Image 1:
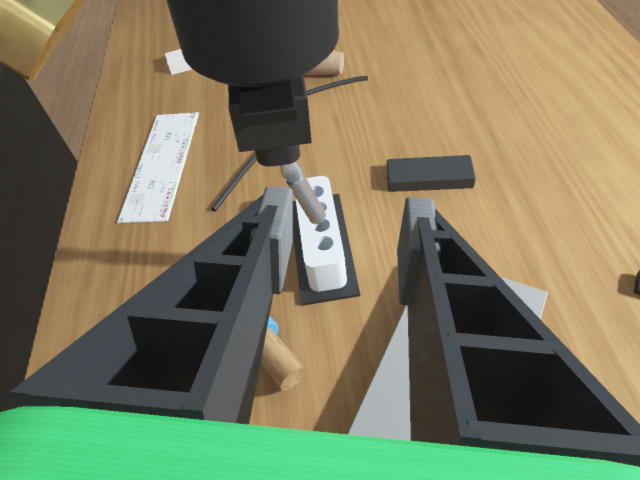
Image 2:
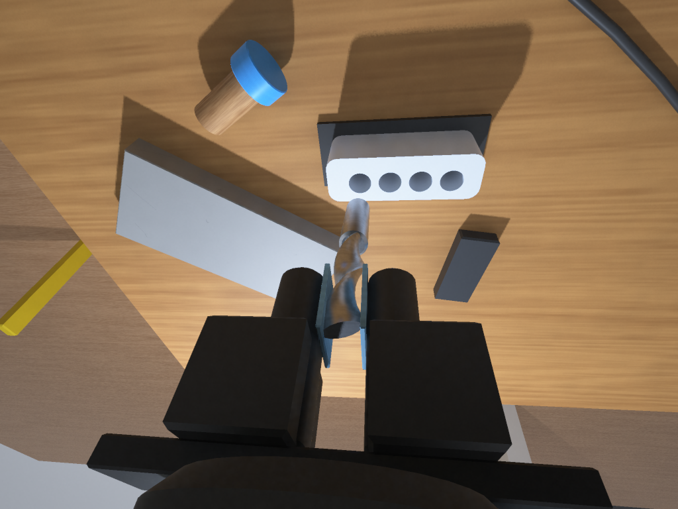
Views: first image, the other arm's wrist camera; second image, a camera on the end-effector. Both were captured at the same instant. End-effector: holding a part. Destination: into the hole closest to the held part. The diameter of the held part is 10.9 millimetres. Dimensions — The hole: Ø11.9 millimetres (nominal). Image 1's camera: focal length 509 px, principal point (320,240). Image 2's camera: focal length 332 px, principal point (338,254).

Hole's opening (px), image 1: (324,243)
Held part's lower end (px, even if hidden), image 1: (318,218)
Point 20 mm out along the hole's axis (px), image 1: (321,223)
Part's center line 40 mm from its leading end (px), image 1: (292,174)
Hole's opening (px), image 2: (359,183)
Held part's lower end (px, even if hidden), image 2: (358,208)
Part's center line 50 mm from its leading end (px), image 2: (351,260)
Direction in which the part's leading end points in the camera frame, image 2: [0.10, -0.47, 0.87]
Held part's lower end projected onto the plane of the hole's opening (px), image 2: (360,181)
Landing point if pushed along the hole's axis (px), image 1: (322,243)
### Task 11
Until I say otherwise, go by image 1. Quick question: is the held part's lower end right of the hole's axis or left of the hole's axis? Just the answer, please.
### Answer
Left
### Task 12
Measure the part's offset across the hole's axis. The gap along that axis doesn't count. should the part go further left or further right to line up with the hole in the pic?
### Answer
further right
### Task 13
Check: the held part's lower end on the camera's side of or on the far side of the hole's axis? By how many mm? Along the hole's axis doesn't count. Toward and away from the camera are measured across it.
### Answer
0 mm
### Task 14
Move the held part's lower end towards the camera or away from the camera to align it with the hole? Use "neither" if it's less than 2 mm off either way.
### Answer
neither
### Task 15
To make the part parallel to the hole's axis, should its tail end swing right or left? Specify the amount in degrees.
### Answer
Right, 14°
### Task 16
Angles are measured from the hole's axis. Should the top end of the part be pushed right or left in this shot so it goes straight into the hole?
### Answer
Right.
